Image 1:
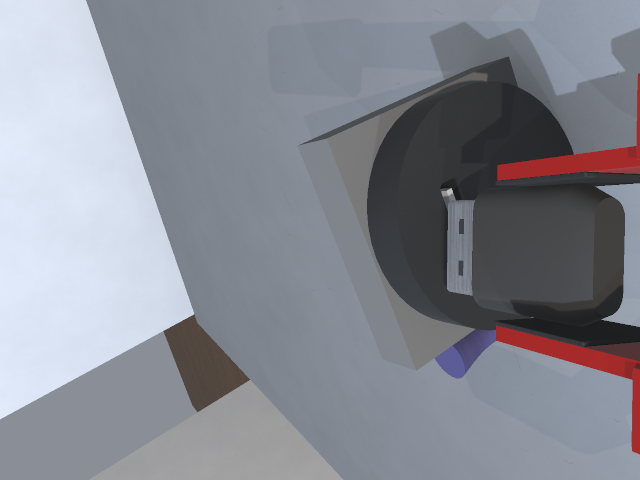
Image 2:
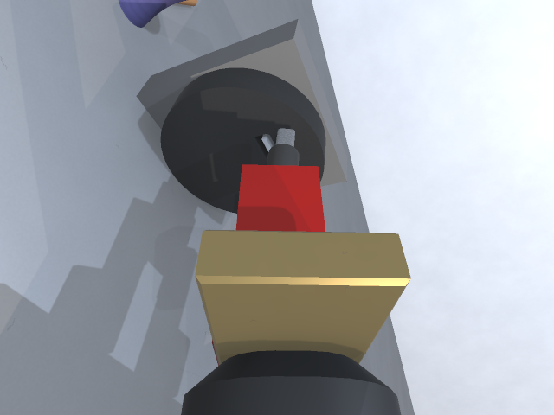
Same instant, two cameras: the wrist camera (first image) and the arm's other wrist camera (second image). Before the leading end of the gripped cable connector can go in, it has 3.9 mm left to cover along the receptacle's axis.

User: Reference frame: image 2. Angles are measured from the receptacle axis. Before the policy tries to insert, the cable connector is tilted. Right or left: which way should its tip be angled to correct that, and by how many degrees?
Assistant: Right, 2.2 degrees

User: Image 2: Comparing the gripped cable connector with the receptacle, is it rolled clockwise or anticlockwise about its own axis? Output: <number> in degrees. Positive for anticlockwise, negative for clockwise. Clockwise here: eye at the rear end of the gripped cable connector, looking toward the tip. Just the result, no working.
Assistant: -24.7

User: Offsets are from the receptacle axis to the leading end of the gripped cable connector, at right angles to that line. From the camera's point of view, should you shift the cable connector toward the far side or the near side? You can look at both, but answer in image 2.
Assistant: The far side

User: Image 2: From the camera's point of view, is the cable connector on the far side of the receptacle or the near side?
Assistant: The near side

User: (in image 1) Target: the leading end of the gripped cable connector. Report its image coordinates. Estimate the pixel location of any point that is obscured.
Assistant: (456, 246)

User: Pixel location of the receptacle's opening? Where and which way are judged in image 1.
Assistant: (462, 221)

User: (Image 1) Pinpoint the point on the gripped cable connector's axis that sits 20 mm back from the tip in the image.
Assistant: (512, 250)

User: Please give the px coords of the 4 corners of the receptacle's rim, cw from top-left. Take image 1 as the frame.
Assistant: (438, 185), (456, 175), (484, 256), (467, 266)

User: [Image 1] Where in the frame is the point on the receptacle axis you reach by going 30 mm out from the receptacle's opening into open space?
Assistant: (552, 221)

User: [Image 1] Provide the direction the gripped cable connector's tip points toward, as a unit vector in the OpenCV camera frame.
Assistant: [-0.44, -0.04, 0.90]

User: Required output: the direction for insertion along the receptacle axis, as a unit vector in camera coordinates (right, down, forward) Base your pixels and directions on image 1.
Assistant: [-0.48, -0.03, 0.88]

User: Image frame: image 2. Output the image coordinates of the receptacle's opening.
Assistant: (273, 157)

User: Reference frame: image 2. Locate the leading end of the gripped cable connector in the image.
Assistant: (285, 153)

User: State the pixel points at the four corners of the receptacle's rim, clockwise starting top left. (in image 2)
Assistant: (253, 137), (268, 133), (291, 176), (276, 179)

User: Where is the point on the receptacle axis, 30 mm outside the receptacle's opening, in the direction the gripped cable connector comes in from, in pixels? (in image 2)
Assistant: (261, 212)

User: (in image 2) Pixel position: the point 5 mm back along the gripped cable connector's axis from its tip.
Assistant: (284, 161)

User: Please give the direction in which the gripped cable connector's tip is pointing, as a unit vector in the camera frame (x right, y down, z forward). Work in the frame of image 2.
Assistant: [0.09, -0.74, 0.67]

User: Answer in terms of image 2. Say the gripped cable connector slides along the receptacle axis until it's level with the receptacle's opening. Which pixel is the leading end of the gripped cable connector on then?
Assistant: (286, 147)

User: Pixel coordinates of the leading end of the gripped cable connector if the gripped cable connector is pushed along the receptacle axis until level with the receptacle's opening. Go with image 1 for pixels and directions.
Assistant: (447, 245)

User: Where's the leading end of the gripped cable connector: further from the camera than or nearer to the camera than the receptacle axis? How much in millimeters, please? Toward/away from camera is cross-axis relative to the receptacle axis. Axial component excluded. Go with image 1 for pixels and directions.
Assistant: 5.0 mm nearer

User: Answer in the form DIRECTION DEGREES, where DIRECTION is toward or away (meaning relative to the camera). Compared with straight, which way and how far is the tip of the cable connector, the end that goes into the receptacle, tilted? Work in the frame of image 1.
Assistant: away 2.3
